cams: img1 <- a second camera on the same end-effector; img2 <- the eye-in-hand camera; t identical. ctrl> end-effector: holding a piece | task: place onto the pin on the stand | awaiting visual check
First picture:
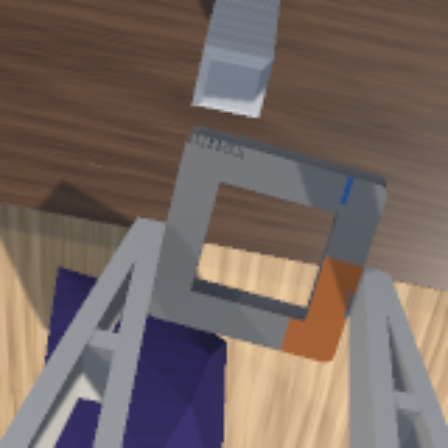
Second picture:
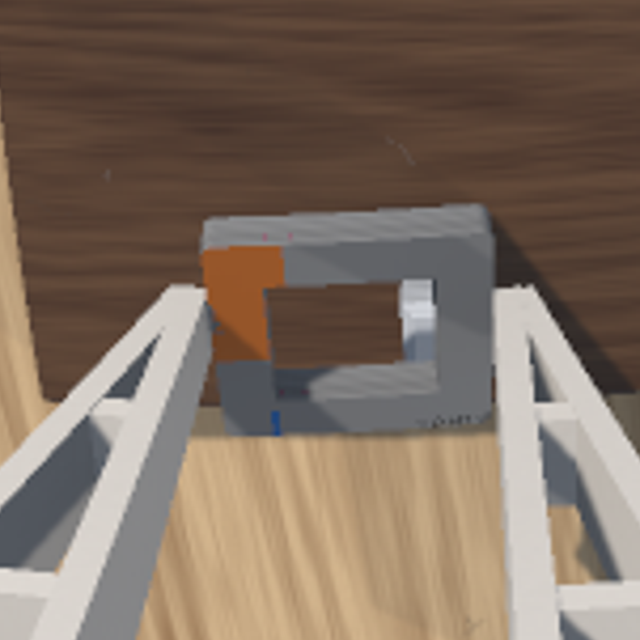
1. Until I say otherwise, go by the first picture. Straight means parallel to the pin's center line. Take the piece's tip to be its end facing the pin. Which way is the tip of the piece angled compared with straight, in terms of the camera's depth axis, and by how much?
Away from the camera, 16.0°
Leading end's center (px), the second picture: (351,310)
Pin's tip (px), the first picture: (231,86)
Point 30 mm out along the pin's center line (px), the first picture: (207,230)
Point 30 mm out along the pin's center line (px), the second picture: (447,520)
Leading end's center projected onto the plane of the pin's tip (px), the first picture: (270,175)
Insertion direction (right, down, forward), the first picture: [0.00, -0.66, 0.75]
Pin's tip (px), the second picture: (447,344)
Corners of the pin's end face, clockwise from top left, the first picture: (211,59), (261,70), (250,113), (201,102)
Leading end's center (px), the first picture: (265,240)
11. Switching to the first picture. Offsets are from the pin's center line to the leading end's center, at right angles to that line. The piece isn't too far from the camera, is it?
Yes, it is.
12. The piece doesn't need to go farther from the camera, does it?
No, it doesn't.
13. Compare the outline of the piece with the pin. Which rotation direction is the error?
Clockwise
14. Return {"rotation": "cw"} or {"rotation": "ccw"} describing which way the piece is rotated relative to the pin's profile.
{"rotation": "cw"}
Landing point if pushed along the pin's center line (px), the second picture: (360,241)
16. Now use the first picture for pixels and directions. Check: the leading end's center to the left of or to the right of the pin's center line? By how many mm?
Right, 6.5 mm
